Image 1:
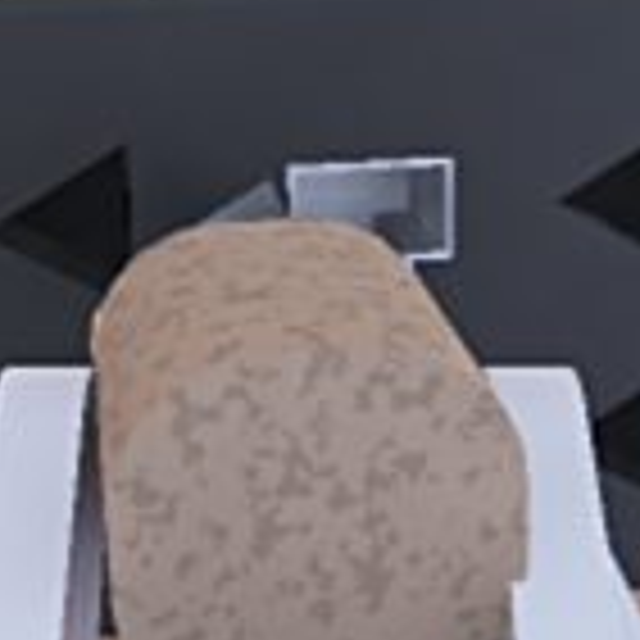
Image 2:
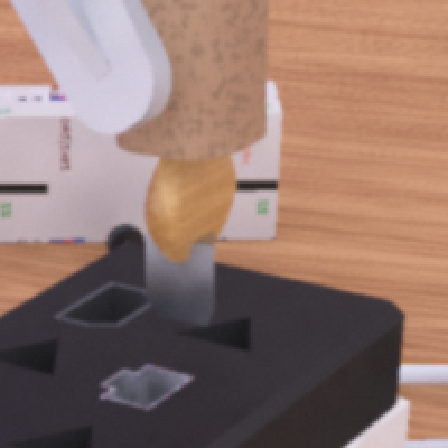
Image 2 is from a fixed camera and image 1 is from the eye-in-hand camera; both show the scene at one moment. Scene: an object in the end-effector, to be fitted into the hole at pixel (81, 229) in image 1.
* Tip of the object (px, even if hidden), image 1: [221, 246]
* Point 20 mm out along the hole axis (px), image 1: [88, 298]
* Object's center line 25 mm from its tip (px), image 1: [260, 360]
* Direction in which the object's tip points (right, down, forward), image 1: [-0.13, -0.25, 0.96]
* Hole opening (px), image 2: [225, 333]
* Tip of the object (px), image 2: [191, 316]
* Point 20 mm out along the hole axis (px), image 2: [231, 212]
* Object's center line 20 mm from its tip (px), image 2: [191, 188]
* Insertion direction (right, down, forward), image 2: [0.04, 0.86, 0.51]
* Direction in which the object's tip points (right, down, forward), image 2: [0.07, 0.87, 0.48]
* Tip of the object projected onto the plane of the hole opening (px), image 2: [189, 356]
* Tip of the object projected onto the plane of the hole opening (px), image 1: [212, 226]
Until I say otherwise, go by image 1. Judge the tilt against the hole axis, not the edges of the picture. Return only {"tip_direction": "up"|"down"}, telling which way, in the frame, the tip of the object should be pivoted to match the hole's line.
{"tip_direction": "down"}
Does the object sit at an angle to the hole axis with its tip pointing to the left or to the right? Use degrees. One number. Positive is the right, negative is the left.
0
